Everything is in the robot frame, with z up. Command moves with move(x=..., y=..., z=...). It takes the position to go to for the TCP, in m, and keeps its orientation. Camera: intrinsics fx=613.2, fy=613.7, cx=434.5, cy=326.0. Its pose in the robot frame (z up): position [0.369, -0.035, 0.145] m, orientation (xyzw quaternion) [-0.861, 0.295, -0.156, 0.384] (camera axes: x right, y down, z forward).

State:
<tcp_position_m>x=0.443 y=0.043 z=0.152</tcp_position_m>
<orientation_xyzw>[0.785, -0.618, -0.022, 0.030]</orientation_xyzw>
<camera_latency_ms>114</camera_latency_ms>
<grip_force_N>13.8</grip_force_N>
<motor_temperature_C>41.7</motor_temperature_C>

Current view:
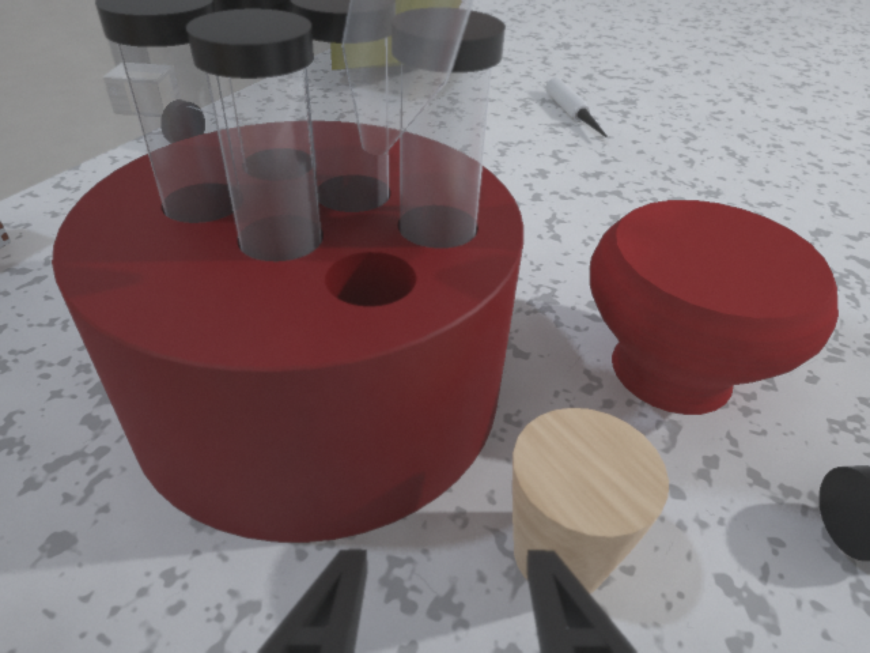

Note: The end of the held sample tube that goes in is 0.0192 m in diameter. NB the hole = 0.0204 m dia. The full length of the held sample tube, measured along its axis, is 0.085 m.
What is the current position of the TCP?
x=0.443 y=0.043 z=0.152
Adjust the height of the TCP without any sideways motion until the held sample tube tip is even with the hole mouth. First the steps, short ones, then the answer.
Now at x=0.443 y=0.043 z=0.152
Move by x=0.000 y=0.000 z=-0.030
x: 0.443 + 0.000 = 0.443
y: 0.043 + 0.000 = 0.043
z: 0.152 - 0.030 = 0.122
So: move(x=0.443, y=0.043, z=0.122)
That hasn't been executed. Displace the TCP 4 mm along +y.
move(x=0.443, y=0.047, z=0.152)
